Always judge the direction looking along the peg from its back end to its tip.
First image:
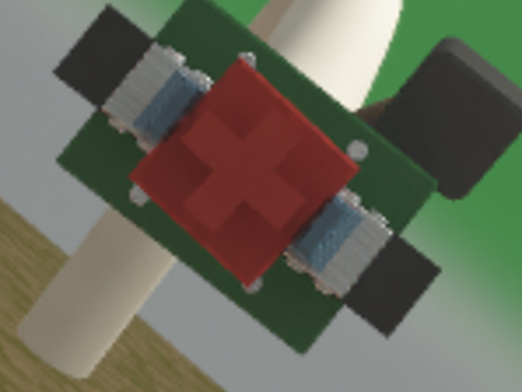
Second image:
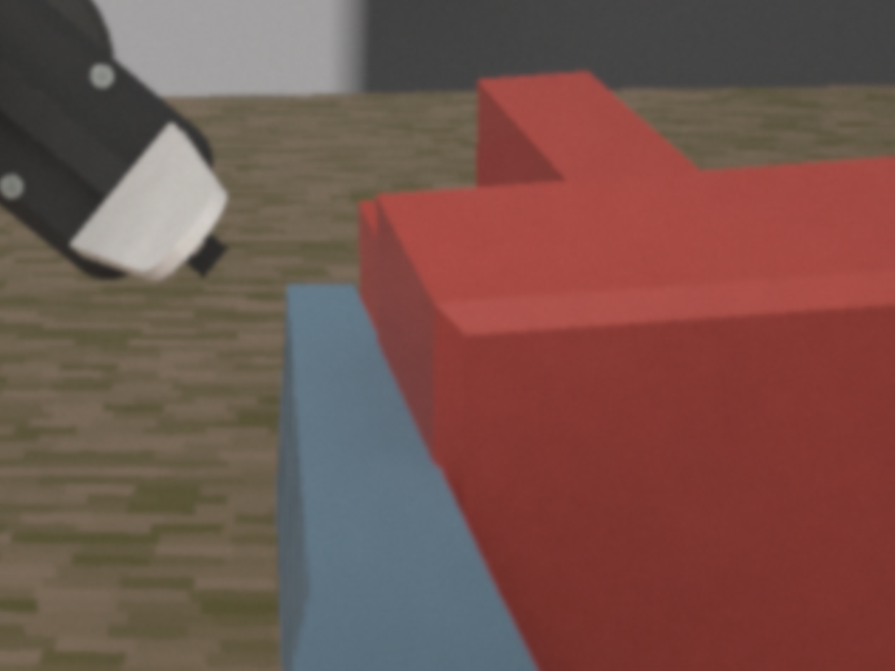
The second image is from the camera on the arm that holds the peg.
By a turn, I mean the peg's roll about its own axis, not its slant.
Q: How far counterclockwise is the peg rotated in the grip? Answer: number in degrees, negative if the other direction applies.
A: 5
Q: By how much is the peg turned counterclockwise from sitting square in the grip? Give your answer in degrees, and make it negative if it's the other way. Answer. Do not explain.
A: 5
